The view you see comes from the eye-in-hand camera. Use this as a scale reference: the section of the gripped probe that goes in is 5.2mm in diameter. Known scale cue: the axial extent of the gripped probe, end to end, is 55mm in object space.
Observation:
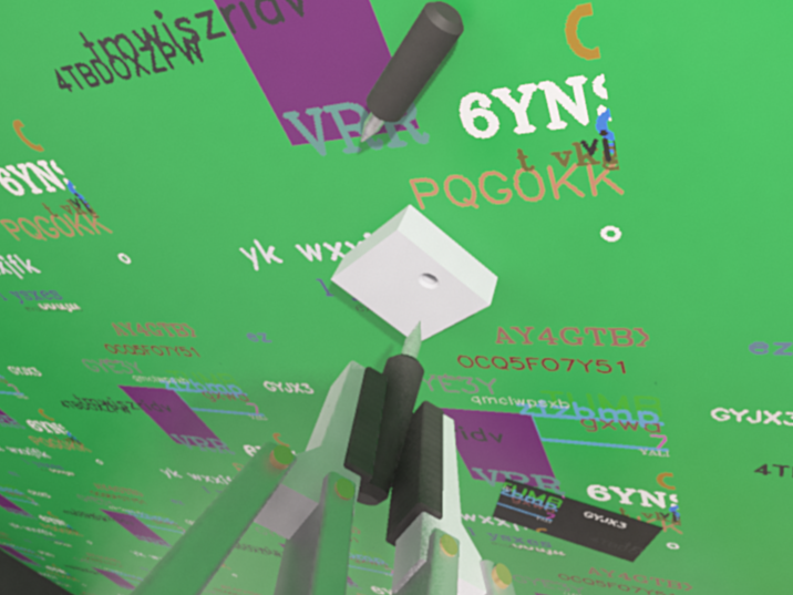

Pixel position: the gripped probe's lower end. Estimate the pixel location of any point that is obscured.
(419, 321)

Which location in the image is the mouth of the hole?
(428, 280)

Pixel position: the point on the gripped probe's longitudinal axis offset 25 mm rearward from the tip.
(397, 391)

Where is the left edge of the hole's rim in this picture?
(420, 277)

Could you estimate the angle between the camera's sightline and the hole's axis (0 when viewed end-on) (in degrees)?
51°

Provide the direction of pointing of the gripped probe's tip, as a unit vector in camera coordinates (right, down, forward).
[0.22, -0.64, 0.74]

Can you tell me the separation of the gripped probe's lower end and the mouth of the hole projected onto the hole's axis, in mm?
20 mm

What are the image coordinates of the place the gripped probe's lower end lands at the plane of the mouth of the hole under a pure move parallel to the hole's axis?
(437, 275)

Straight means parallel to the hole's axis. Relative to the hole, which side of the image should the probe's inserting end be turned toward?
Right

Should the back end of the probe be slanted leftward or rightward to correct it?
It should be slanted leftward.

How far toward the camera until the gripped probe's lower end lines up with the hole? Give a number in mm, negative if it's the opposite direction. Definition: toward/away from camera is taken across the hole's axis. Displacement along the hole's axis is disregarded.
-4

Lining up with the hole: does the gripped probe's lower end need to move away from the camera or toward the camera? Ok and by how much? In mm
away, 4 mm

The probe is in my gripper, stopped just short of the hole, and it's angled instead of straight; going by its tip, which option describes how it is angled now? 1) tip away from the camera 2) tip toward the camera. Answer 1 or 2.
2

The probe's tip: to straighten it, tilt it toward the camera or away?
Away, by 3°.

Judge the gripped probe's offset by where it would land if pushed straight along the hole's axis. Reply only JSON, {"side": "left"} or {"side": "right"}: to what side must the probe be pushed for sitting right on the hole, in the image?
{"side": "left"}
